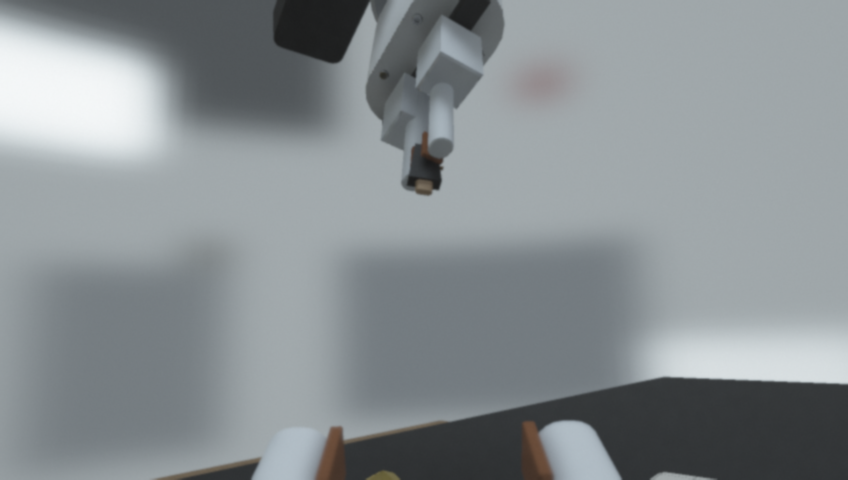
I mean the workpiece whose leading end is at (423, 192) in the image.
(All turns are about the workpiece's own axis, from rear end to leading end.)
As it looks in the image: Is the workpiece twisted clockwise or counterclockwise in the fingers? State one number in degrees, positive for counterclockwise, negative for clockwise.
20

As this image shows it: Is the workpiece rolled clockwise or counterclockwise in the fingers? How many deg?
counterclockwise, 20°
